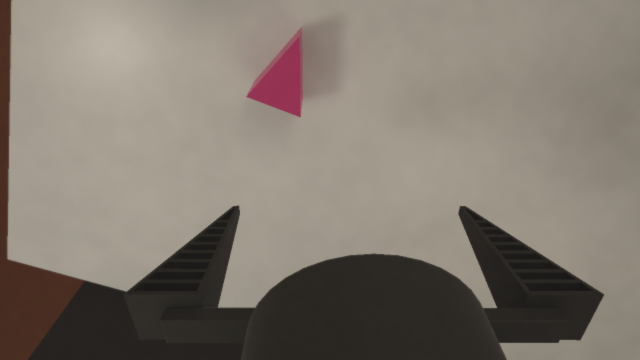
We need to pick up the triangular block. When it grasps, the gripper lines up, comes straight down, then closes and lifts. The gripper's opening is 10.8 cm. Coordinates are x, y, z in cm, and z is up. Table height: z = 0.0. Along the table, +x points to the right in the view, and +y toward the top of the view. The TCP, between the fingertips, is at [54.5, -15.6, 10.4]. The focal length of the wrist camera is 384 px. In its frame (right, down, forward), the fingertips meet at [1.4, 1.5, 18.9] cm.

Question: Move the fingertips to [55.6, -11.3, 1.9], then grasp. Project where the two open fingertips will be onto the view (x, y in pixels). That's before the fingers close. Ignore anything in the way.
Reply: [273, 74] and [444, 74]

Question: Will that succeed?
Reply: No.

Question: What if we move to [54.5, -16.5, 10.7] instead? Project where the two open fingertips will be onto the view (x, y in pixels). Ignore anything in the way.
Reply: [240, 226] and [457, 226]

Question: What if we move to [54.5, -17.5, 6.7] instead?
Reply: [252, 199] and [432, 200]
